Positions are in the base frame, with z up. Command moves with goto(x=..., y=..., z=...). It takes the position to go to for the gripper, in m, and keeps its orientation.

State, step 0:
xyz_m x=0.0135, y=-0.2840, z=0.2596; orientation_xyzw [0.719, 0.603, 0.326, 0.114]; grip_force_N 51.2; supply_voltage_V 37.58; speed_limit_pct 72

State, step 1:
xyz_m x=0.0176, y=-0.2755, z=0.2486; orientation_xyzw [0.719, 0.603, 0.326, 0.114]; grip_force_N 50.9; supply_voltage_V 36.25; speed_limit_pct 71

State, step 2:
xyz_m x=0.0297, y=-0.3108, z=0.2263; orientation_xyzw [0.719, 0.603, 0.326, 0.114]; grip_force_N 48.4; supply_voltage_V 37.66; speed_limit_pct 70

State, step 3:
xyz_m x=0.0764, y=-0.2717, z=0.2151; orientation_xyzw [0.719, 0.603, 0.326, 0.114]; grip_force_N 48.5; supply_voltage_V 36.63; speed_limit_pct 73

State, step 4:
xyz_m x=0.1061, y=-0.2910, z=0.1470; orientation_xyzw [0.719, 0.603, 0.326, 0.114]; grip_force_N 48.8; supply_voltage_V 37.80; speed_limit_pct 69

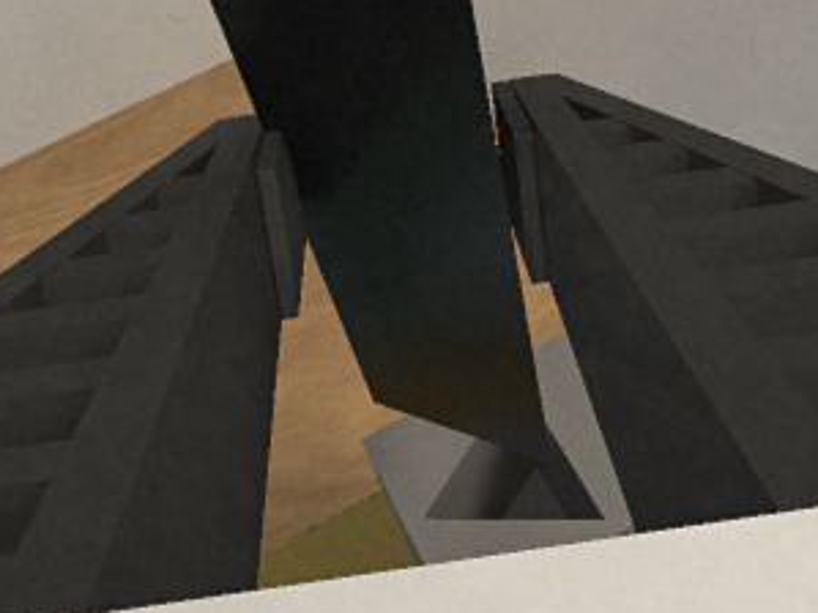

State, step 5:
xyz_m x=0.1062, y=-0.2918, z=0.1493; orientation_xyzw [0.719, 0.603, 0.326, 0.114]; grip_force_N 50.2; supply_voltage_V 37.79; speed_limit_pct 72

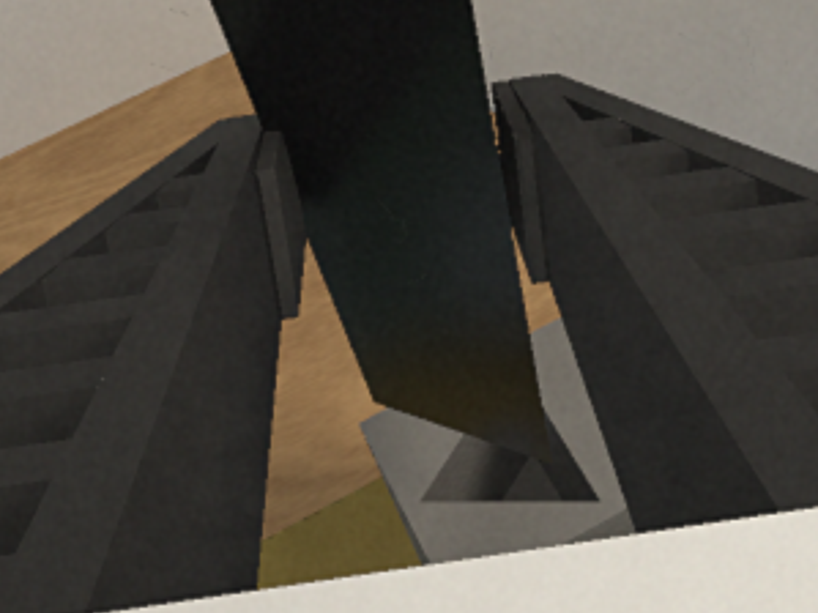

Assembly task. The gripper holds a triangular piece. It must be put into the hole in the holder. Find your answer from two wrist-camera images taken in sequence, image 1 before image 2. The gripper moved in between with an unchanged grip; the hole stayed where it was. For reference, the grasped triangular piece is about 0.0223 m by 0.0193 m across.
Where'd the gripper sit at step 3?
x=0.0764, y=-0.2717, z=0.2151

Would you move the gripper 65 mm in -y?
goto(x=0.1062, y=-0.3568, z=0.1493)
